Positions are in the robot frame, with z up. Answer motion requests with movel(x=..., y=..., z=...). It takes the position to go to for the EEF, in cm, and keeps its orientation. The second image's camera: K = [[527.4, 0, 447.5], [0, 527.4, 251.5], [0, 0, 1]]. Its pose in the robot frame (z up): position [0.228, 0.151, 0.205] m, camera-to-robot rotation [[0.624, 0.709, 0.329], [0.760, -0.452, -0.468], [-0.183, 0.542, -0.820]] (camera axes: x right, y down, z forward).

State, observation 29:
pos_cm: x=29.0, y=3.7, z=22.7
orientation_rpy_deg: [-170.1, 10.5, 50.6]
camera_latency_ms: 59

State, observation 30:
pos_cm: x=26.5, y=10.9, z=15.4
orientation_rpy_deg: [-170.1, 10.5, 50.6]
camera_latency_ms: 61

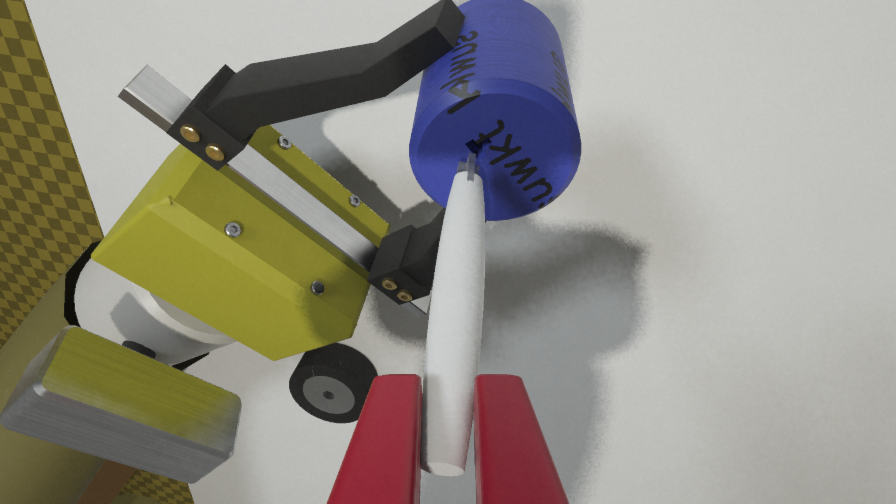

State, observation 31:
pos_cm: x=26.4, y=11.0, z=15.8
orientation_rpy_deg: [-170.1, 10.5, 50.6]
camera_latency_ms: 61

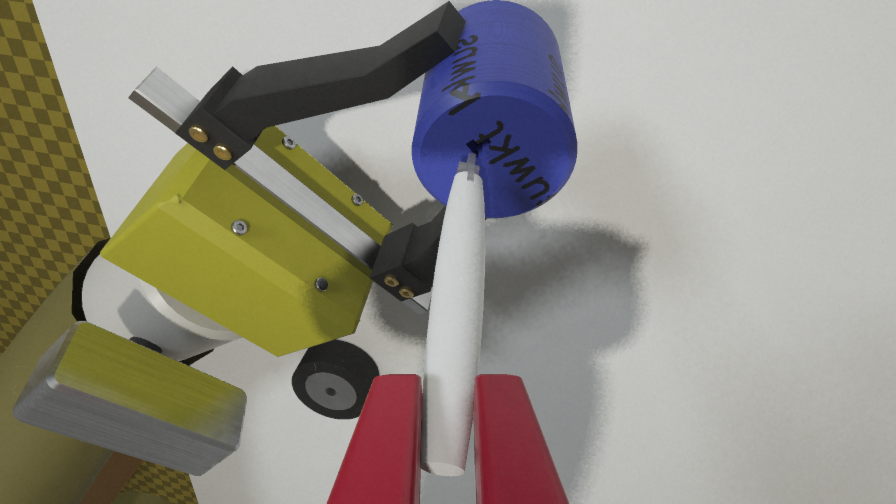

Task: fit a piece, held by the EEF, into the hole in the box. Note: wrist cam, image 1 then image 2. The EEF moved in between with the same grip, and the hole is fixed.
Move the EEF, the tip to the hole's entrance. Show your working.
Now at x=26.4, y=11.0, z=15.8
Move by x=0.1, y=0.0, z=-1.0
x: 26.4 + 0.1 = 26.5
y: 11.0 + 0.0 = 11.0
z: 15.8 - 1.0 = 14.8
So: movel(x=26.5, y=11.0, z=14.8)
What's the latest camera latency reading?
61 ms
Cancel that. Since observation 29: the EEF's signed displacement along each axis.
x=-2.6, y=7.3, z=-6.9
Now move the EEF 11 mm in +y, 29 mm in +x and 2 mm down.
movel(x=29.3, y=12.1, z=15.6)
